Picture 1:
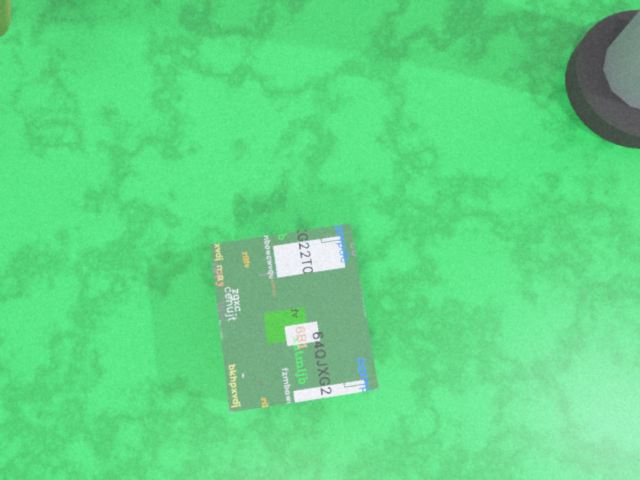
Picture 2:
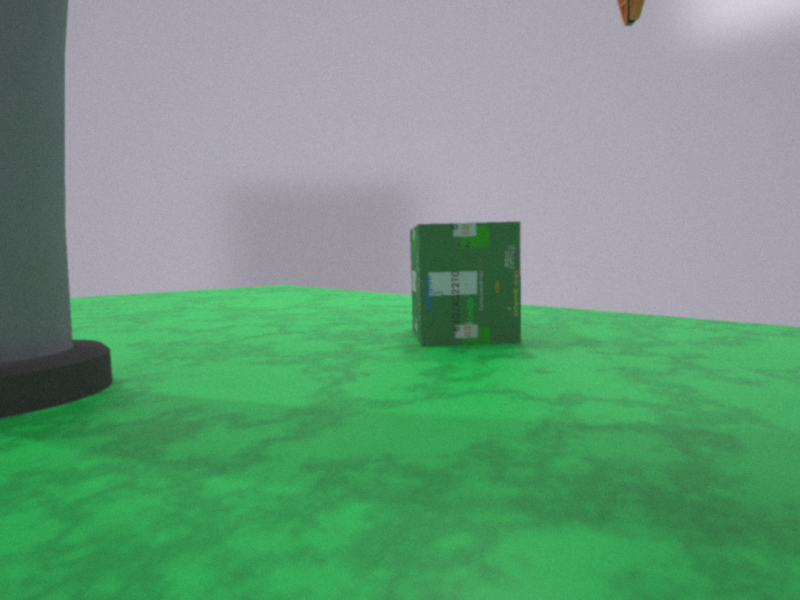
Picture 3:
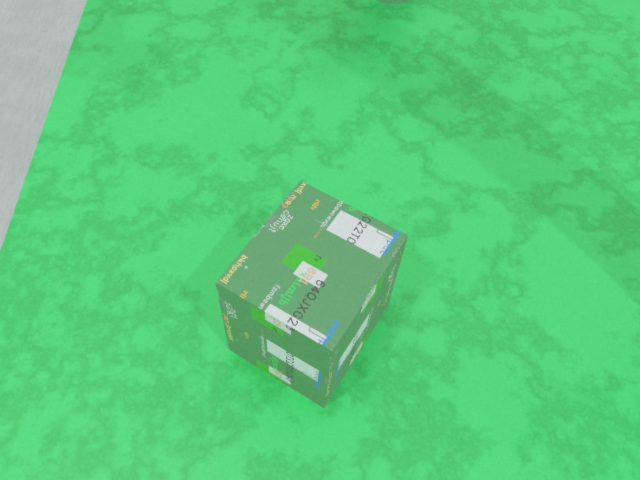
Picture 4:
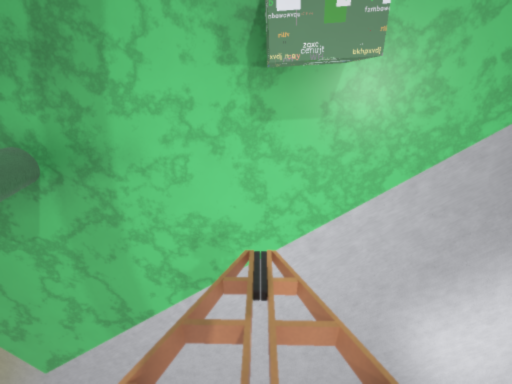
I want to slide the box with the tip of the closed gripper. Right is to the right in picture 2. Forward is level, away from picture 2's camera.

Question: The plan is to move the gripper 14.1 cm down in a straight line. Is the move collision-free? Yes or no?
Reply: Yes
